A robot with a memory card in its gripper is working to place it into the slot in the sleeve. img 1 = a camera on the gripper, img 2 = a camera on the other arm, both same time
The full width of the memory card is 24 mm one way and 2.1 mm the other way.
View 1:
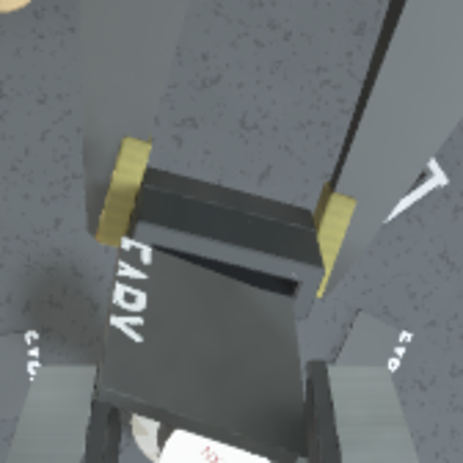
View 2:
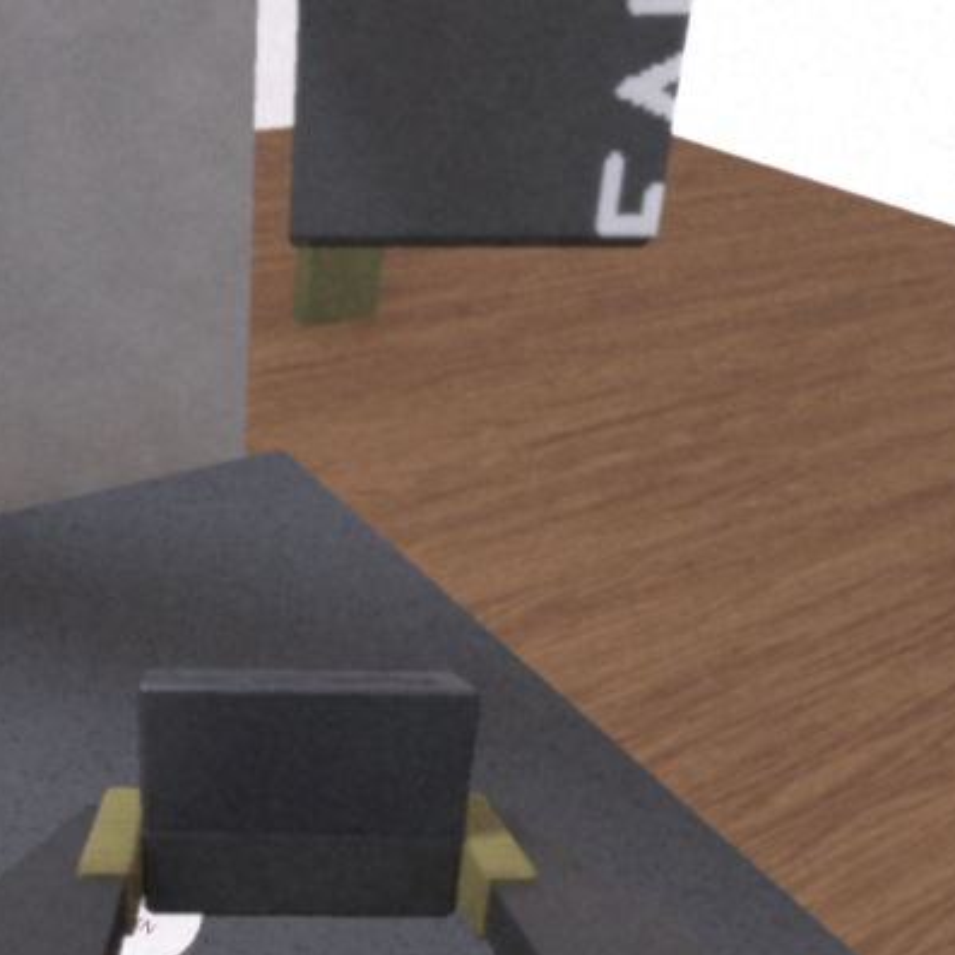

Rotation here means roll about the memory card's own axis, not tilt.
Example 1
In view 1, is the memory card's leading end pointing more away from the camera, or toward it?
away

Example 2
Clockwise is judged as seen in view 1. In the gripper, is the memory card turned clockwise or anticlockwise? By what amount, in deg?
23.7° clockwise

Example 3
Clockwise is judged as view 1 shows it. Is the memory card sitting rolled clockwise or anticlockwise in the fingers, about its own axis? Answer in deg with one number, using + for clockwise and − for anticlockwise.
23.7

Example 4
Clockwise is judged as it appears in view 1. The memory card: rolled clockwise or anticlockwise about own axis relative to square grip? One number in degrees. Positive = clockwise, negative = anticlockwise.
23.7
